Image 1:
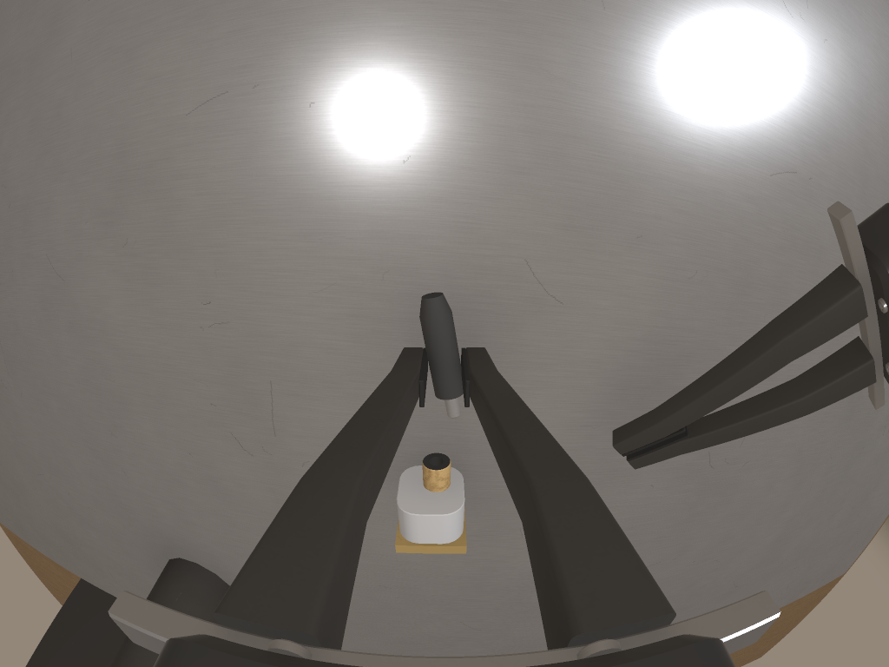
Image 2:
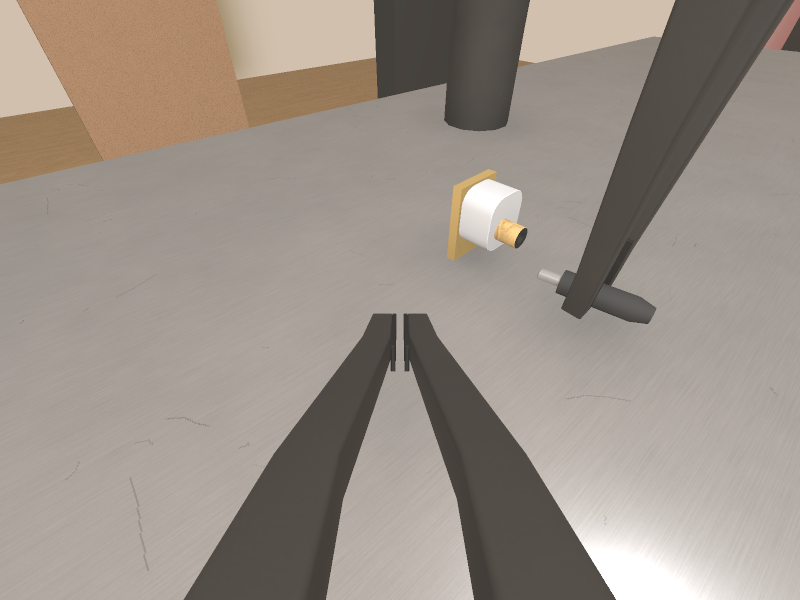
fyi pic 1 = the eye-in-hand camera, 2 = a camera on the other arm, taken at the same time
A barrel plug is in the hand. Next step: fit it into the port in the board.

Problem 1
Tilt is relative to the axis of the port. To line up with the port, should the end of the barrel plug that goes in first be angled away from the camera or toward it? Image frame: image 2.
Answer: away
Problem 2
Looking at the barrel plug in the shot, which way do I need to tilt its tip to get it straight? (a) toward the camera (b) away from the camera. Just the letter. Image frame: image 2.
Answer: b
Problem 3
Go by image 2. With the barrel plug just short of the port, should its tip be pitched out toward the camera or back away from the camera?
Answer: Back away from the camera
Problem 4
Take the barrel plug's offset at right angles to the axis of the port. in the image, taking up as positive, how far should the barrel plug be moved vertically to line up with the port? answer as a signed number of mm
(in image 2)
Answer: +11.4 mm
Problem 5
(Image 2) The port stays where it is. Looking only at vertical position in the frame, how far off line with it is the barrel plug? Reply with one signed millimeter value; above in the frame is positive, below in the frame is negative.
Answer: -11.4 mm
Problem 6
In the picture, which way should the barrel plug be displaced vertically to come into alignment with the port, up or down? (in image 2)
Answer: Up
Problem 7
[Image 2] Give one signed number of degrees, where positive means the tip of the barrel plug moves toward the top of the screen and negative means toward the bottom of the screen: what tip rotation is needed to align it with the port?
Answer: 5
